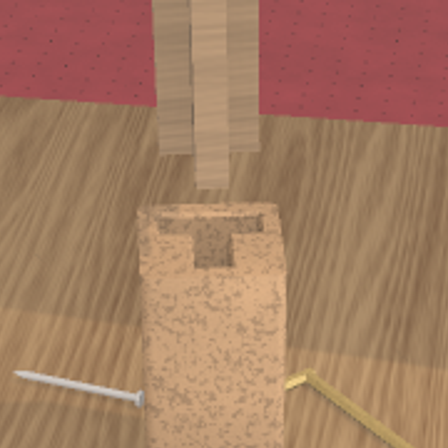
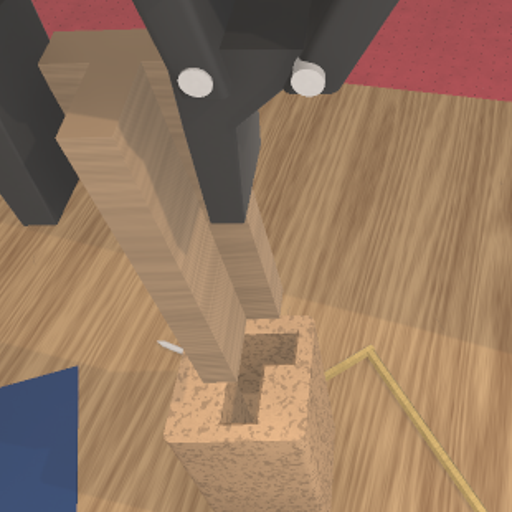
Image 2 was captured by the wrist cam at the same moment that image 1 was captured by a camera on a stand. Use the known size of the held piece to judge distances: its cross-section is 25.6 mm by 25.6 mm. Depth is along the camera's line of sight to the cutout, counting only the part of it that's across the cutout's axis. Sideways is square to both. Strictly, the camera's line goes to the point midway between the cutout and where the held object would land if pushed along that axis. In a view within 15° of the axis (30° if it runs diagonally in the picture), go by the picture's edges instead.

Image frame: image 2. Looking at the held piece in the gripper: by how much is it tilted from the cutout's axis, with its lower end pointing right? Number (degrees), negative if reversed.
2

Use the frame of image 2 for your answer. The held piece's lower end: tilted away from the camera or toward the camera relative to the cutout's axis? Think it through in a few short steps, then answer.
If it were straight, the held piece would be seen about 33° from end-on
It's seen about 31° from end-on
Its top leans 33 - 31 = 2° toward the camera, so its lower end points away from the camera
So: away
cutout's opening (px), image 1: (210, 239)
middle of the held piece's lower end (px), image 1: (210, 161)
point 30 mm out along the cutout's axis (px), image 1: (209, 134)
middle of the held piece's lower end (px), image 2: (228, 334)
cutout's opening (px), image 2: (243, 374)
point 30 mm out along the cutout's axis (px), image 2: (222, 318)
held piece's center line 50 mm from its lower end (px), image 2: (173, 216)
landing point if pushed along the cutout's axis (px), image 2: (244, 375)
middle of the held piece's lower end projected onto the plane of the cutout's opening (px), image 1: (211, 239)

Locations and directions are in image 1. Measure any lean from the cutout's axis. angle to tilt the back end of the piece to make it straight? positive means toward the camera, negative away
-3°

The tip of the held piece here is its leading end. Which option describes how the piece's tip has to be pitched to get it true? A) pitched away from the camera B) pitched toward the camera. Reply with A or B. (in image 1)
B
